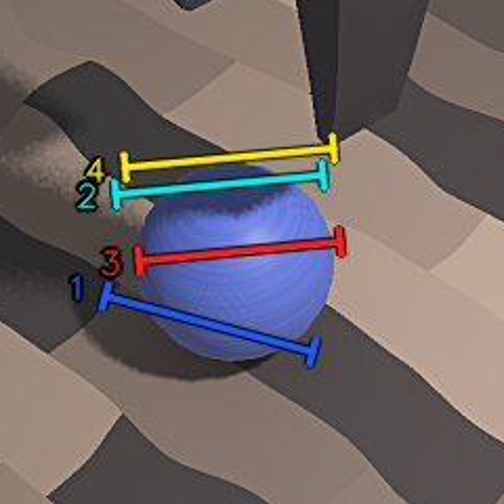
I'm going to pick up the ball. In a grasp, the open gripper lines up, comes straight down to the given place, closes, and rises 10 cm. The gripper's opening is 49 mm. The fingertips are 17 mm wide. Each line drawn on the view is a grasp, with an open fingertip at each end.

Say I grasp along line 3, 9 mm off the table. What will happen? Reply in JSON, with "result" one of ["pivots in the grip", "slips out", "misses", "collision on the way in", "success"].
{"result": "success"}
